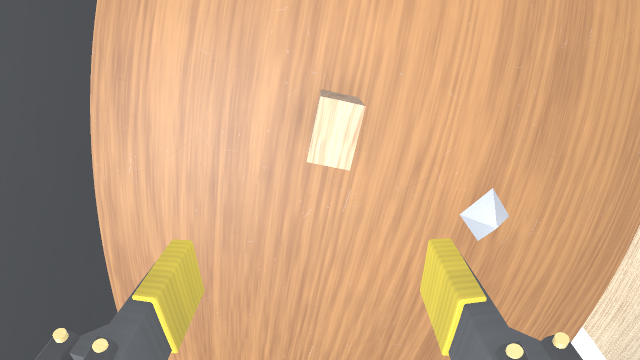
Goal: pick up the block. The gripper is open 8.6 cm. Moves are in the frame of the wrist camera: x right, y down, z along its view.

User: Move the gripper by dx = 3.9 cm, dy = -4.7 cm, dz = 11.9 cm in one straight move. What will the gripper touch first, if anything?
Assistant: Nothing
